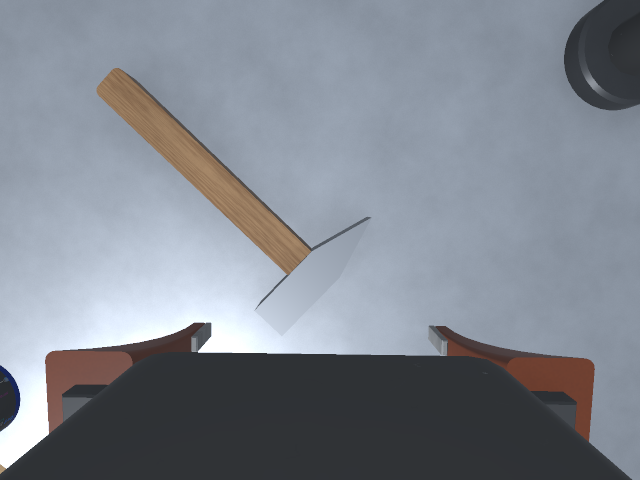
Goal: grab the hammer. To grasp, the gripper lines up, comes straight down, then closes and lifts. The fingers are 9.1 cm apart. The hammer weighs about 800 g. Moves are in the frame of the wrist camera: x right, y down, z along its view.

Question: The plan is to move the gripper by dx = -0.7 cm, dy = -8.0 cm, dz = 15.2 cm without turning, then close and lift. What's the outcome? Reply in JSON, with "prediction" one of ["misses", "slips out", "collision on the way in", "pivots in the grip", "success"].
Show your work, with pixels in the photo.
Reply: Open fingertips: [258, 189] and [365, 190]
Their height above the table: 1.4 cm
Way in: a finger hits the hammer at [248, 191].
Answer: {"prediction": "collision on the way in"}

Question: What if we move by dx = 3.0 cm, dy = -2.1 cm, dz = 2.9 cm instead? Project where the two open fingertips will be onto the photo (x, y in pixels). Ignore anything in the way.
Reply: [289, 272] and [471, 275]

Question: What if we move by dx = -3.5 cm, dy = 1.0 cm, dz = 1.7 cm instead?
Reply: [147, 340] and [341, 343]

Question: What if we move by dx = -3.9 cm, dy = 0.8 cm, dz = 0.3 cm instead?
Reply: [122, 346] and [334, 349]

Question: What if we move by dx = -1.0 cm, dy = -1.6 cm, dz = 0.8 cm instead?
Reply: [194, 289] and [400, 291]

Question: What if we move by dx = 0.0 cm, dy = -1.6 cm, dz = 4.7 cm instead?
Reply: [237, 279] and [402, 281]

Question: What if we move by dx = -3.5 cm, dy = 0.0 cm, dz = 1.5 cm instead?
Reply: [145, 321] and [342, 324]

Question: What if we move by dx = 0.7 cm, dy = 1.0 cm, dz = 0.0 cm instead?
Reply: [227, 351] and [444, 355]
